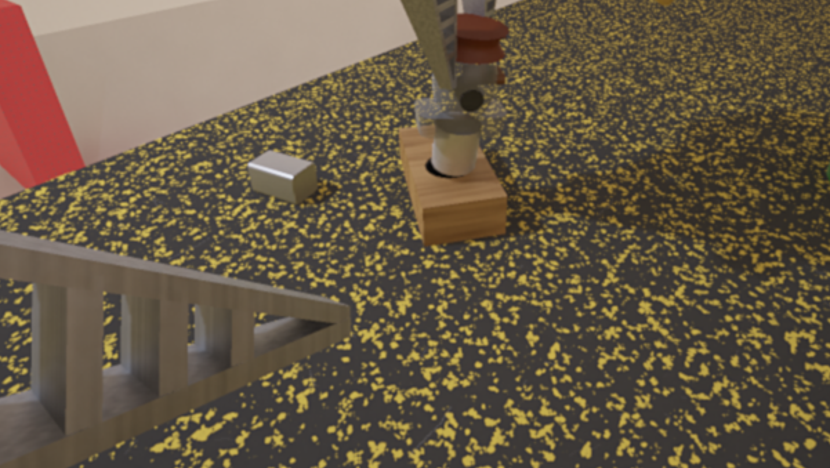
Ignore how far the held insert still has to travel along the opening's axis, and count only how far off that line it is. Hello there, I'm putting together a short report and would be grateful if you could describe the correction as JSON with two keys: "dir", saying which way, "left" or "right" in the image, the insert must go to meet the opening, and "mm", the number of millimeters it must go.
{"dir": "left", "mm": 2.4}

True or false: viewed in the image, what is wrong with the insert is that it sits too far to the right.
True

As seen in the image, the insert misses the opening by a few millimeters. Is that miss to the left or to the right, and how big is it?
To the right, 2.4 mm

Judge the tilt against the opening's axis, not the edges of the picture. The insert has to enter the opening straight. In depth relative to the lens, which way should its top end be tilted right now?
Away from the lens

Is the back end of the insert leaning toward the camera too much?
Yes

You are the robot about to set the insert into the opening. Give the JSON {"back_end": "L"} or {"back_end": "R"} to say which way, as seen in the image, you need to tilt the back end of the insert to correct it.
{"back_end": "L"}

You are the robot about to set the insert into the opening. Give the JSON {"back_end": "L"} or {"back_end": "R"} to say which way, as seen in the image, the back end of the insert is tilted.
{"back_end": "R"}

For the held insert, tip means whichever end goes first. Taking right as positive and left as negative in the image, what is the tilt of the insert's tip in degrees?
-6.7°

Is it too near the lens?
Yes

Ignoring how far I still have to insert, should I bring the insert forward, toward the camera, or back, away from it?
I should bring it back.

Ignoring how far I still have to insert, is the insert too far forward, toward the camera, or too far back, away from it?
It's too far forward.
